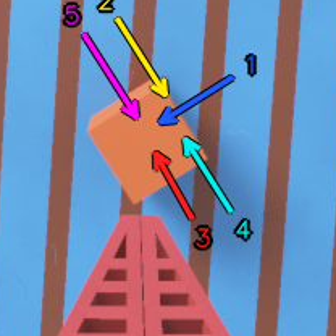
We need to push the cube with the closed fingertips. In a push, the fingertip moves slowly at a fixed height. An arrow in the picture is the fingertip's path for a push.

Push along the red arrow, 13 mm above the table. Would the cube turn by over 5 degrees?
No.

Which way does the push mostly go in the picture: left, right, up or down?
up

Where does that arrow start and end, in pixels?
From (191, 217) to (155, 154)
